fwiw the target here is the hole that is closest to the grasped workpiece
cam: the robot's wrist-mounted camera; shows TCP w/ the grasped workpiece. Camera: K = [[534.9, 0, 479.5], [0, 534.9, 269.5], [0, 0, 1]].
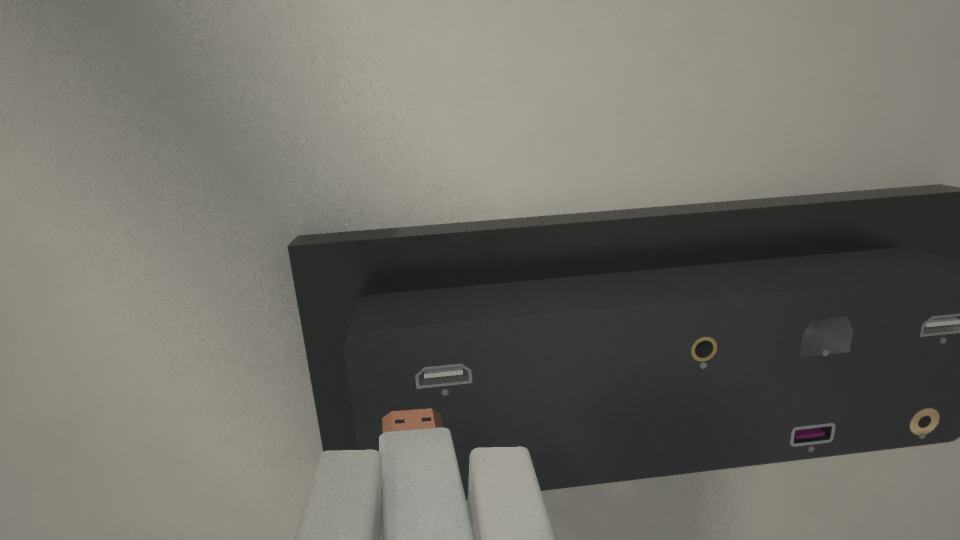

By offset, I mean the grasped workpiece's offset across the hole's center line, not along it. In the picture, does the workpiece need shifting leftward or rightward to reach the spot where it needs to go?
It needs shifting rightward.

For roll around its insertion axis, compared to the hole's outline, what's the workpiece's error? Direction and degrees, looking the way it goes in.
Clockwise 6°

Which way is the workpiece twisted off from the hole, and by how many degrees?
Clockwise, 6°

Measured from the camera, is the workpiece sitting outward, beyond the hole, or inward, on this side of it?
Inward

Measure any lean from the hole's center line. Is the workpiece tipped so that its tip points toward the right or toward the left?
Its tip points toward the left.

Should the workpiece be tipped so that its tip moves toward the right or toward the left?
Its tip should move toward the right.

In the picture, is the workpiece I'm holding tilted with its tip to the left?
Yes

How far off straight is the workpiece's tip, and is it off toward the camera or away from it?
5°, toward the camera

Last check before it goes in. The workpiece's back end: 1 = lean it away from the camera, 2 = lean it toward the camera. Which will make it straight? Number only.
2
